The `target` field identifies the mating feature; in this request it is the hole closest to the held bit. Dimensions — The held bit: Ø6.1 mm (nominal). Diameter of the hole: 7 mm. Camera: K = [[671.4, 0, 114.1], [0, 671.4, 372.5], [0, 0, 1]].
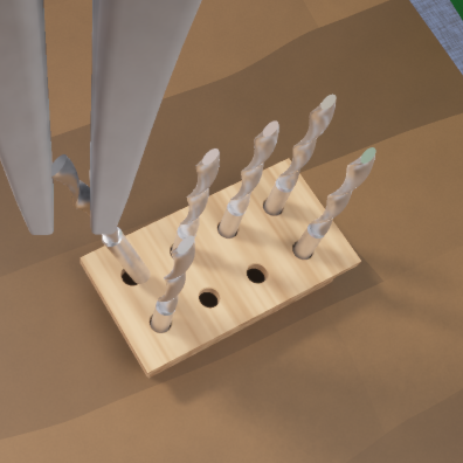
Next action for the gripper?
Swing the held bit's tail end 20 deg right and 8 deg away from the camera, pivoting on its bottom. Shift the held bit 3.0 mm left and 1.1 mm away from the camera. Then guide it straight in.
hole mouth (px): (132, 275)
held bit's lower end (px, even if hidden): (141, 275)
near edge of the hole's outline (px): (130, 285)
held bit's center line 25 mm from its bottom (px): (118, 245)
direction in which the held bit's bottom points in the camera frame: [0.30, 0.22, 0.93]
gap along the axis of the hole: 3.7 mm
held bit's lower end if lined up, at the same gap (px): (133, 270)
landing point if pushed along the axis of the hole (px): (140, 280)
